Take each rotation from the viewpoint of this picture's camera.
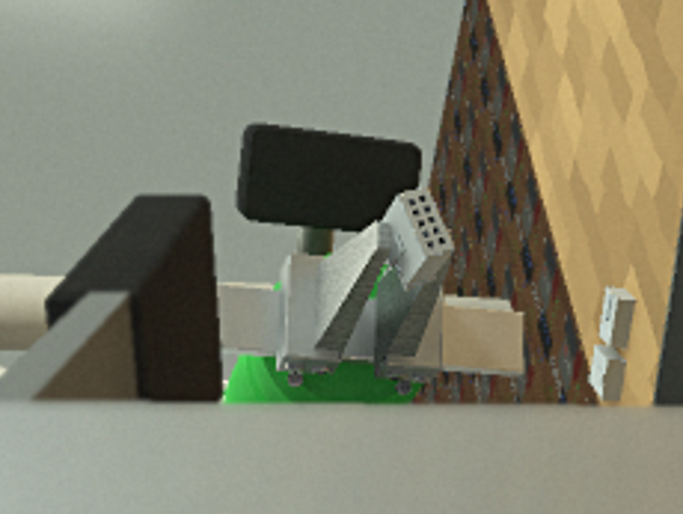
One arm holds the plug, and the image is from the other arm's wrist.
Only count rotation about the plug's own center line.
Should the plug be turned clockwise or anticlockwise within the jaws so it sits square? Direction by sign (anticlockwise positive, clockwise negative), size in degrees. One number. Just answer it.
-25

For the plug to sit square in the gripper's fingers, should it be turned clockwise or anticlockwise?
clockwise
